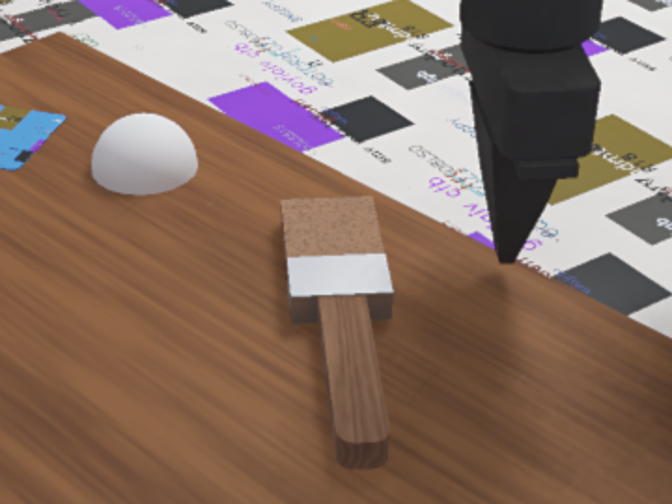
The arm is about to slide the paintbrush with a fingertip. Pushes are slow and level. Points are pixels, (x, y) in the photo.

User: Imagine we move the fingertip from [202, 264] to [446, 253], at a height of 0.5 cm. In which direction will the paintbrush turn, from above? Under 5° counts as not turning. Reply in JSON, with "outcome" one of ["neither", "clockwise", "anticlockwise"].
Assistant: {"outcome": "clockwise"}
